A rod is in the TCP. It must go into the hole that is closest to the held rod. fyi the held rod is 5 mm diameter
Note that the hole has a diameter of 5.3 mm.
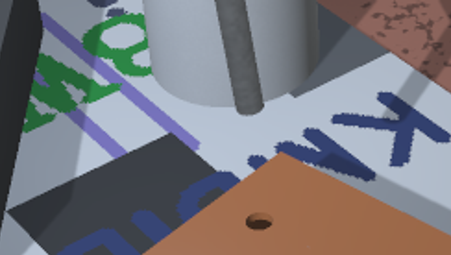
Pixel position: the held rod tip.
(250, 107)
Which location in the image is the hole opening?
(259, 221)
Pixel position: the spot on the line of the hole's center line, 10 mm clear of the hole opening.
(256, 179)
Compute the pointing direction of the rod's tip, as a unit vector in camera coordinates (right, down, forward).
[0.17, 0.66, 0.73]
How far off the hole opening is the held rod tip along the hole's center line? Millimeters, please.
26 mm
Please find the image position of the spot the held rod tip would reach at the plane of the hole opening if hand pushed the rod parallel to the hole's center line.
(258, 221)
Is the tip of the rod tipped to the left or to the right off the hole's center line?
right
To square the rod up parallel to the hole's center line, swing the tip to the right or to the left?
left
